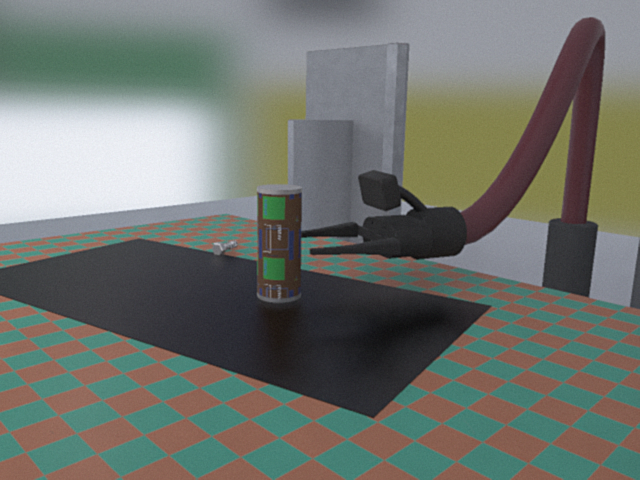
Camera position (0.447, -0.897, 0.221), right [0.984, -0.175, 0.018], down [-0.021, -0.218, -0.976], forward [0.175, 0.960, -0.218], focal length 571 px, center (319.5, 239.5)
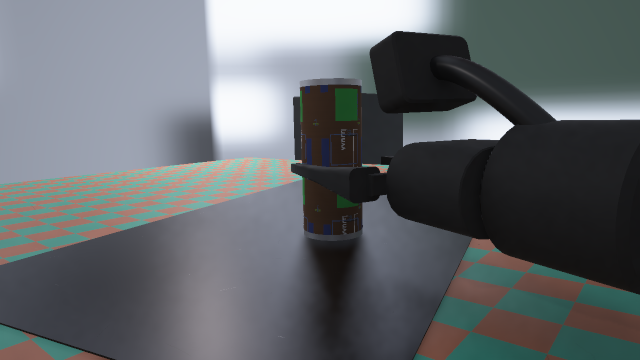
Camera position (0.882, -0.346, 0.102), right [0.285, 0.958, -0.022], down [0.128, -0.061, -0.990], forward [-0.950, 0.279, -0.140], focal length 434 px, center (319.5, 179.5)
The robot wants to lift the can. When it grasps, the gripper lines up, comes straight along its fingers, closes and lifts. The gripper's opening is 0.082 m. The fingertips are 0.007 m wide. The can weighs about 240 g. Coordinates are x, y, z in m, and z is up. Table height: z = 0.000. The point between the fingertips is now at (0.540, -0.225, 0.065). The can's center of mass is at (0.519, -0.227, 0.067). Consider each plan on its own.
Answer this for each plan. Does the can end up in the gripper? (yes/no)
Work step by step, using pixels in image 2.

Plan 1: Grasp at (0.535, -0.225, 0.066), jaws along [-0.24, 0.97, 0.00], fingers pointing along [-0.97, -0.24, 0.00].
Open fingertips: (297, 164) and (379, 157)
Their height above the table: 0.066 m
Way in: clear.
The fingers overlap it by 0.011 m from their tips.
They meet a corner or a slope.
That's too steep for friction to hold.
Answer: no

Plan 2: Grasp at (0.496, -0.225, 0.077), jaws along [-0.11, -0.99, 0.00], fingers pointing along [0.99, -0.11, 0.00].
Open fingertips: (282, 147) and (368, 144)
Their height above the table: 0.077 m
Way in: clear.
The fingers overlap it by 0.003 m from their tips.
They meet a corner or a slope.
That's too steep for friction to hold.
Answer: no
